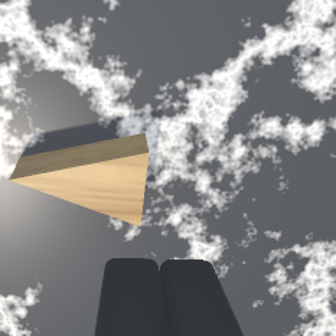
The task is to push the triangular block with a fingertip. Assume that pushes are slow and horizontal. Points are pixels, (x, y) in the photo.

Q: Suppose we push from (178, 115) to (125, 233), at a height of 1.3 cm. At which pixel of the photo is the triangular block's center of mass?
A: (100, 174)

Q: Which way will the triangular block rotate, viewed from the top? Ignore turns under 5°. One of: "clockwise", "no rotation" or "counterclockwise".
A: clockwise
